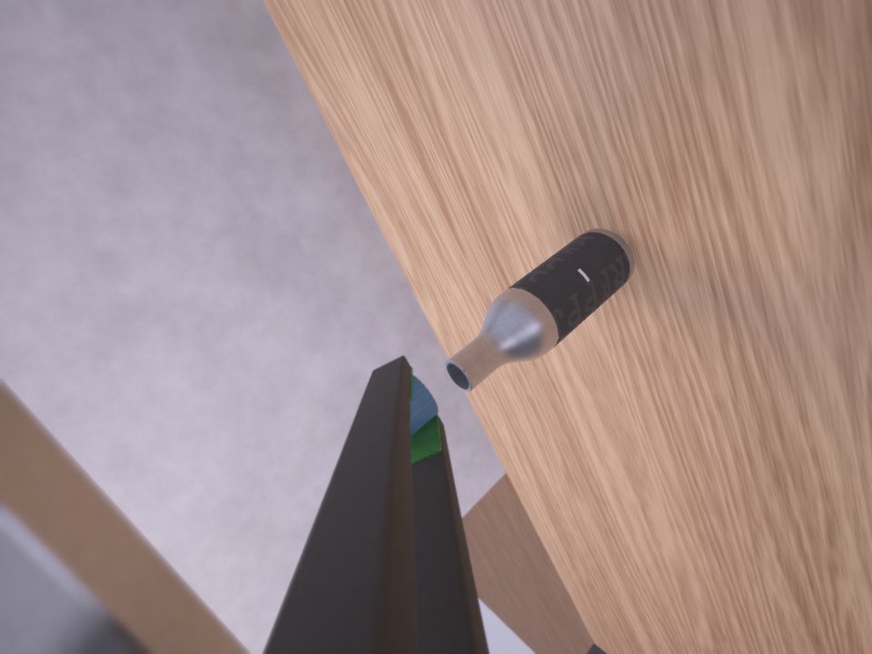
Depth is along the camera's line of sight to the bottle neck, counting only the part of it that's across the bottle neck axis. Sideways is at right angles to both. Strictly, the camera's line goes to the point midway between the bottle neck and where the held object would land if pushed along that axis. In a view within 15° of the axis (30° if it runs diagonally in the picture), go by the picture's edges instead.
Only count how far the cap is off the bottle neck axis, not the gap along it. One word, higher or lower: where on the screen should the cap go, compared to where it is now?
lower
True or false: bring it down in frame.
True
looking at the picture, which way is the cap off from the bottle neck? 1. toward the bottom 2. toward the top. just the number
2
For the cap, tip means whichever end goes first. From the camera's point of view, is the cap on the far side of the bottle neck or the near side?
The far side
